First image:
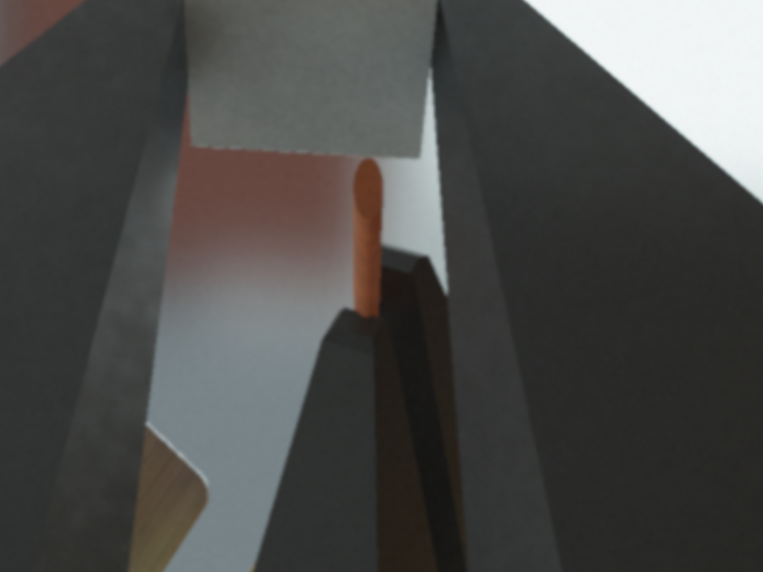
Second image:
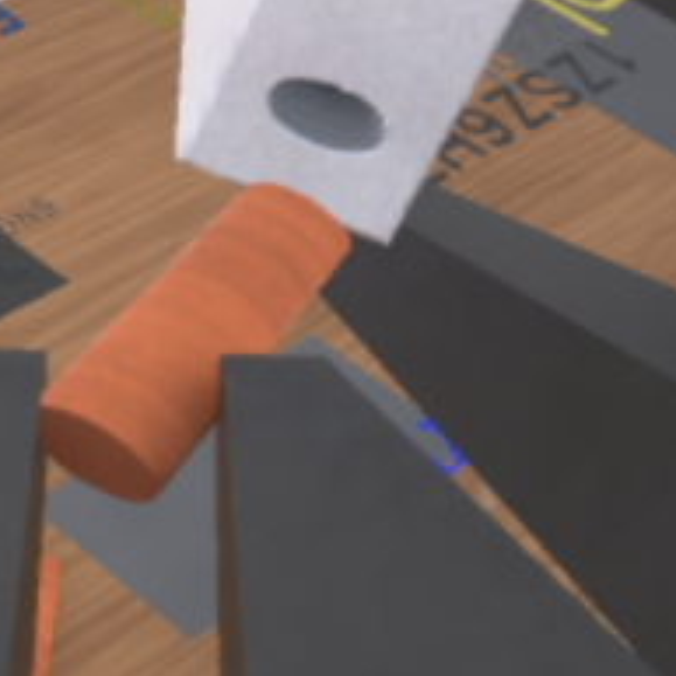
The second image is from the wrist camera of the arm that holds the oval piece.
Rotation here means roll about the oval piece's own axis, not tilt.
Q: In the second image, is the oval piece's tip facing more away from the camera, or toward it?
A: away

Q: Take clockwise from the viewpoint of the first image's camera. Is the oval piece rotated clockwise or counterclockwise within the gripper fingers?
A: counterclockwise
